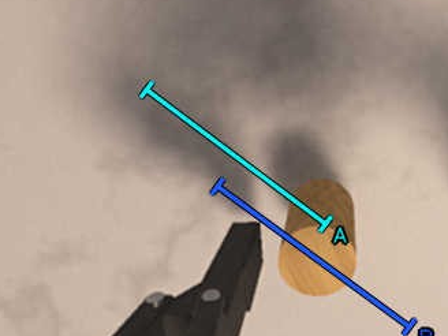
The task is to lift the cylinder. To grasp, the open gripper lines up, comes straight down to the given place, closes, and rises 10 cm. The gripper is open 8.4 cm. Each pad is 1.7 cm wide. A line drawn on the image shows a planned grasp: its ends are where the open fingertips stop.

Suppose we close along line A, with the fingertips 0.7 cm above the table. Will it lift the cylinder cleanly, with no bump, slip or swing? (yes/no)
no
